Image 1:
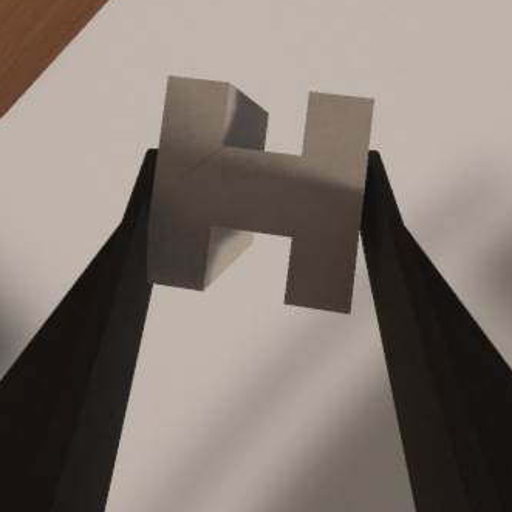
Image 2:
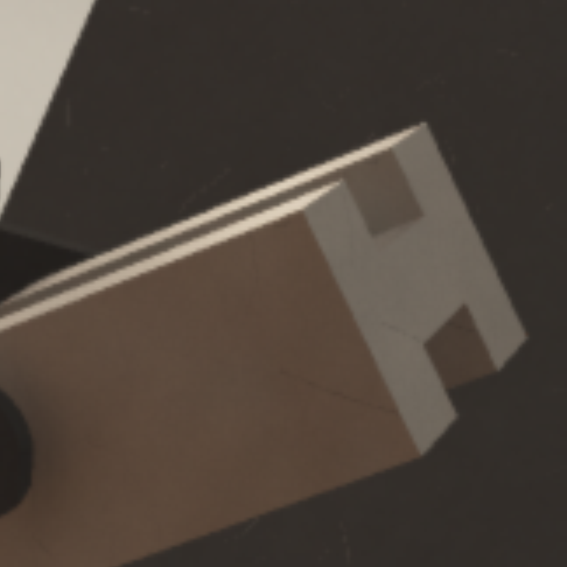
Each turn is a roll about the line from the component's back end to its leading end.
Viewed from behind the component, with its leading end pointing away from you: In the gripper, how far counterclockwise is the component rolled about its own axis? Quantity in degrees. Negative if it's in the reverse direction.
-7
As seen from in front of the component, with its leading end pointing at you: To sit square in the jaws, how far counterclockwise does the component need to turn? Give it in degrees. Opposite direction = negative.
-7
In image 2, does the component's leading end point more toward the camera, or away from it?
toward
